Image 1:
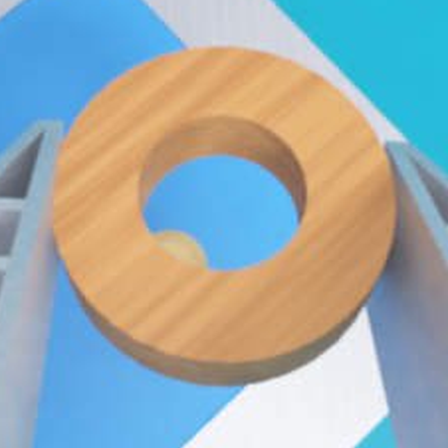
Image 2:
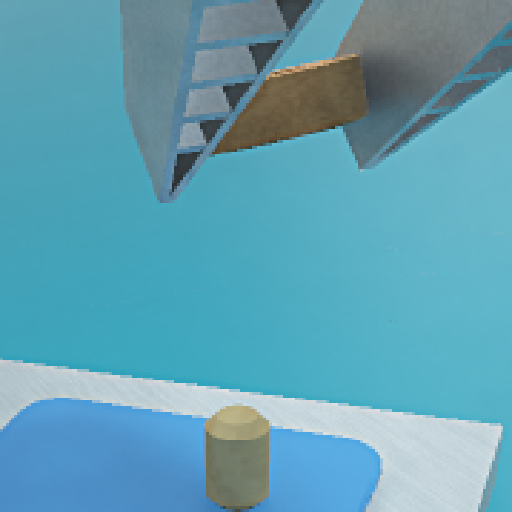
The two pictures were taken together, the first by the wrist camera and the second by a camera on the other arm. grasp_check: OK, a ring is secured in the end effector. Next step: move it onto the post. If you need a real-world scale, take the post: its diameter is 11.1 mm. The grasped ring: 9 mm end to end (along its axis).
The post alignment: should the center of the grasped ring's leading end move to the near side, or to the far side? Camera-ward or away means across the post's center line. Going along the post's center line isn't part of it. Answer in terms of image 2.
near side
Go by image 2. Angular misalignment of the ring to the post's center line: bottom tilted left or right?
right
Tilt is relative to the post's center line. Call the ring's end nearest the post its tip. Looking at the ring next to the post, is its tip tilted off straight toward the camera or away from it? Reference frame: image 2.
Its tip is tilted off toward the camera.
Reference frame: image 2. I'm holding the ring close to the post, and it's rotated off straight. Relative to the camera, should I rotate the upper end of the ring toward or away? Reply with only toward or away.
toward
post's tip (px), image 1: (170, 266)
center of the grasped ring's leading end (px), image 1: (220, 225)
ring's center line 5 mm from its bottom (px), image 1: (221, 205)
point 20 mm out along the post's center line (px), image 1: (174, 251)
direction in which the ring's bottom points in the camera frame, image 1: [0.03, 0.53, 0.85]
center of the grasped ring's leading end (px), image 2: (261, 137)
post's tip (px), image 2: (237, 414)
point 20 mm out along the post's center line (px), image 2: (237, 305)
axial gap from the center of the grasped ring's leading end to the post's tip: 46 mm
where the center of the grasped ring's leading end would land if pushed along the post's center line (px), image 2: (258, 410)
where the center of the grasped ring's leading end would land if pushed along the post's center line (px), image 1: (196, 269)
